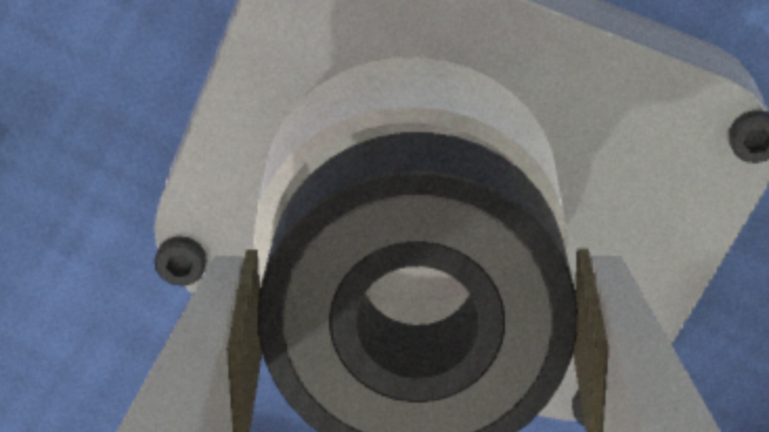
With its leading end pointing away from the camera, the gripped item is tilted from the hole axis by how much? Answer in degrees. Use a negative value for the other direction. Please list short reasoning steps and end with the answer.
If it were straight, the gripped item would be seen about 33° from end-on
It's seen about 24° from end-on
Its back end leans 33 - 24 = 9° towards the camera, so its leading end points away from the camera
Answer: 9
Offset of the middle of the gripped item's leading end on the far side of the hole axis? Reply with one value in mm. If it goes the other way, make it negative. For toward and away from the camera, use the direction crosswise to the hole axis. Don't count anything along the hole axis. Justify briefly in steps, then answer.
Leading end at (417, 273), hole at (410, 246)
Gap along the axis ≈ 12.6 mm
Pushed straight in, it lands at (417, 216)
Its miss has a component of 30.9 px towards the camera
Scale that way ≈ 6.98 px/mm
Offset = 30.9 / 6.98 = 4.4 mm
Answer: -4.4
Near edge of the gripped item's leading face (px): (418, 131)
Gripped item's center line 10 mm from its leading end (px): (417, 310)
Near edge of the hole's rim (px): (410, 122)
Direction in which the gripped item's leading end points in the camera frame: [0.02, -0.28, 0.96]
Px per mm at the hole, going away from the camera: 6.9
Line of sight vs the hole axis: 32°
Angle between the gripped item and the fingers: 9°
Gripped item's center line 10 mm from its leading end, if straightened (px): (417, 323)
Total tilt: 9°
